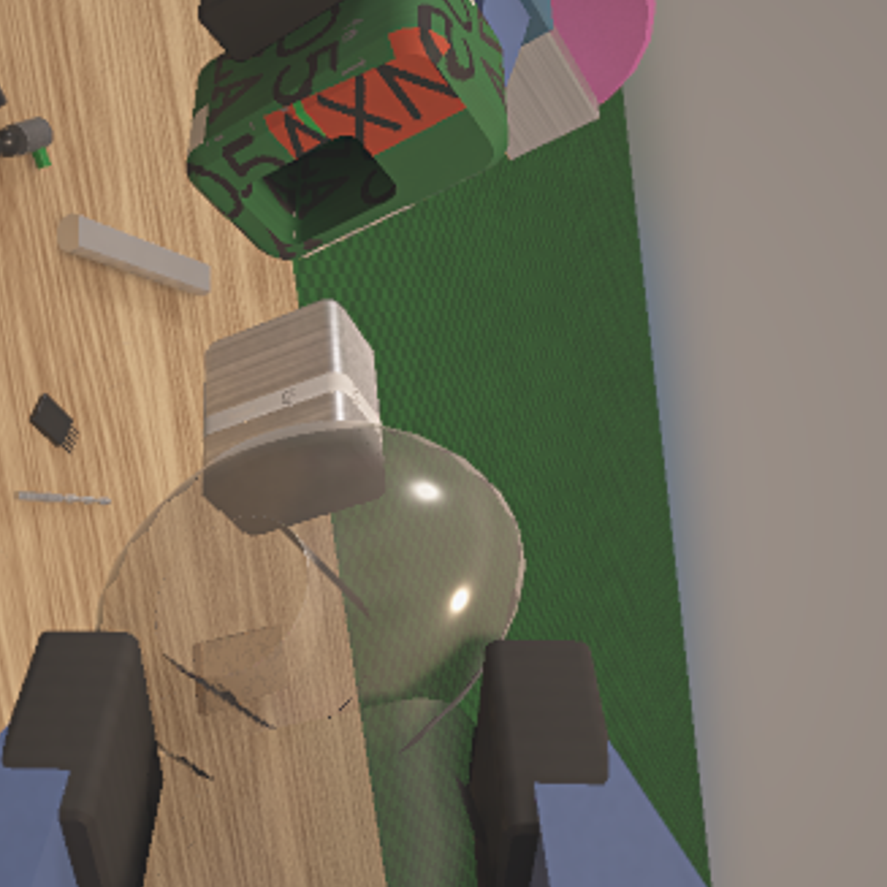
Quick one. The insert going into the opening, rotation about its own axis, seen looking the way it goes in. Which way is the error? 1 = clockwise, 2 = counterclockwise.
1

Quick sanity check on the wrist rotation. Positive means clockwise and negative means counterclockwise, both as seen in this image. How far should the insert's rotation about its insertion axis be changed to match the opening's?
-9°

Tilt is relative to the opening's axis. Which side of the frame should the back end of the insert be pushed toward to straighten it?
Left

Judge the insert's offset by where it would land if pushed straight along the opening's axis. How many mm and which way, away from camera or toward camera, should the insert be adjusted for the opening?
1.4 mm away from the camera.

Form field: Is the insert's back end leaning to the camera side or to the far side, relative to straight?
The back end leans 4° to the camera side.

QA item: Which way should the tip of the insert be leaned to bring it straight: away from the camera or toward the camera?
The tip should be leaned 4° toward the camera.

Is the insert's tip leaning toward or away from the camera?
It's leaning away from the camera.

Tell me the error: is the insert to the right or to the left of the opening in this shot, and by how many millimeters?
To the left, 2.2 millimeters

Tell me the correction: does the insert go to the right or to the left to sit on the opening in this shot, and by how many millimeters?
To the right, 2.2 millimeters

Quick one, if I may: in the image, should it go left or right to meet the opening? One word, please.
right

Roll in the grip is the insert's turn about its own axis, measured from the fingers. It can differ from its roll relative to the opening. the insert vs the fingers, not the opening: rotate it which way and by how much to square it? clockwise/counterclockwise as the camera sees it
clockwise, 24°

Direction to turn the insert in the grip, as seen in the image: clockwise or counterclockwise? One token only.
clockwise
